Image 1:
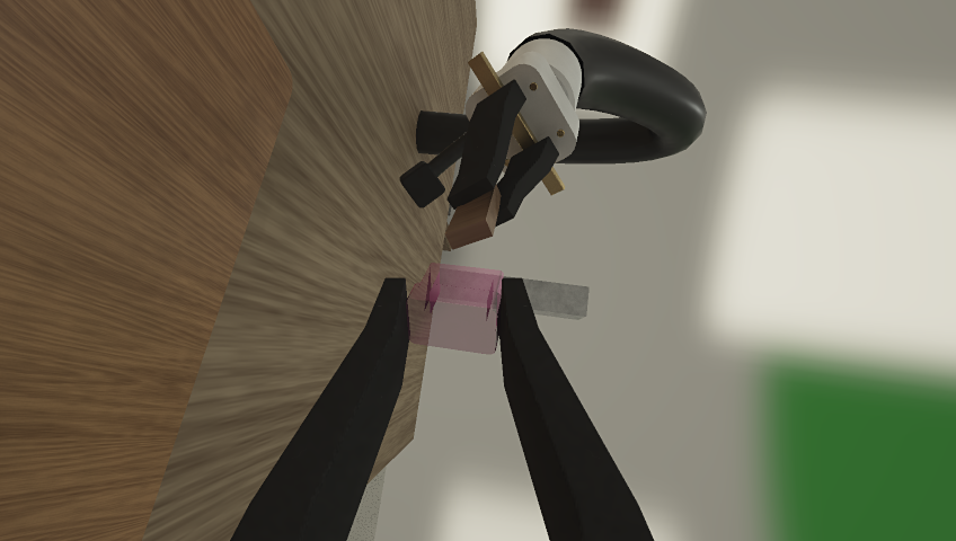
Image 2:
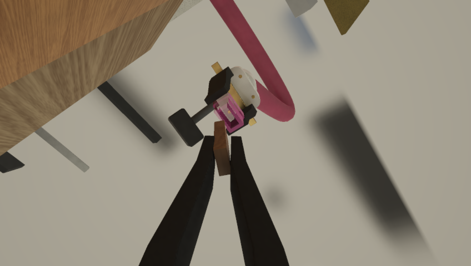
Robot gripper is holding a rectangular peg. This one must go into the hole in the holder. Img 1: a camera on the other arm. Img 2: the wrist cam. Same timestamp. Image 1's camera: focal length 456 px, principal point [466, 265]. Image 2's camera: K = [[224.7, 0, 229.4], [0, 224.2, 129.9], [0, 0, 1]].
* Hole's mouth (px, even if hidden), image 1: [466, 284]
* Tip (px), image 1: [468, 235]
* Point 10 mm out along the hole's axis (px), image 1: [471, 270]
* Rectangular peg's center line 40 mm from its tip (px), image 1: [480, 201]
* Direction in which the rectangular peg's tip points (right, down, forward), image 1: [-0.14, 0.46, -0.87]
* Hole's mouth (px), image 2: [229, 118]
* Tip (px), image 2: [221, 131]
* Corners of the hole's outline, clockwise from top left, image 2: [218, 112], [227, 107], [239, 123], [231, 128]
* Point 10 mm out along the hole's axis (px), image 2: [229, 123]
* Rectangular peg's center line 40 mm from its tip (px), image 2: [222, 156]
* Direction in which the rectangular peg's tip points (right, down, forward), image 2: [-0.05, -0.38, 0.93]
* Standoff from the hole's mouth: 29 mm
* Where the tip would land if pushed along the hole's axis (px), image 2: [221, 116]
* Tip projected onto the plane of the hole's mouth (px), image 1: [452, 272]
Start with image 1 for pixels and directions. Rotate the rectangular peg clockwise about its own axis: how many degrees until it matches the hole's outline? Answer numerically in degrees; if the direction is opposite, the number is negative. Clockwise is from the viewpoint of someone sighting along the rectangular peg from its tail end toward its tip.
-24
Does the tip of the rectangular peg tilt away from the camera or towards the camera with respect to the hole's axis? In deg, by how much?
Towards, 6 deg
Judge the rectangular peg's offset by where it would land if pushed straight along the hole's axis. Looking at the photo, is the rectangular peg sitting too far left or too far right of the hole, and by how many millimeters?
Too far left, 6 mm
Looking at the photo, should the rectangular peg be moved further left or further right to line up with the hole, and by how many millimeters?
Further right, 6 mm
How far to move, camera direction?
3 mm away from the camera.
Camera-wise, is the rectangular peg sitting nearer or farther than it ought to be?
nearer
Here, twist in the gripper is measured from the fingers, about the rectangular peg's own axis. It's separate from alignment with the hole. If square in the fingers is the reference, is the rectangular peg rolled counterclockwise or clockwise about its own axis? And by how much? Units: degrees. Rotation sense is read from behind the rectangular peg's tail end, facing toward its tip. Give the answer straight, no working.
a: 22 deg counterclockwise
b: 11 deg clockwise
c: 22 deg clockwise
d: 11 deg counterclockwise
d
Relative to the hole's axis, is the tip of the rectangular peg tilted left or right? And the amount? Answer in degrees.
Right, 2 deg
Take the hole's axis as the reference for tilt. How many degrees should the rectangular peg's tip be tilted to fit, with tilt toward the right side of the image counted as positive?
-2°
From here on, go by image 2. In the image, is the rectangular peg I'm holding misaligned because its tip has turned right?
No
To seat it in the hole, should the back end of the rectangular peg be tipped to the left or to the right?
left
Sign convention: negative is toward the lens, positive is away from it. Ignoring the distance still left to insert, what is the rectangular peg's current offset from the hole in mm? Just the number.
-1
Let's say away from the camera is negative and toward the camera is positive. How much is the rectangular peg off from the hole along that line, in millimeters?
+1 mm
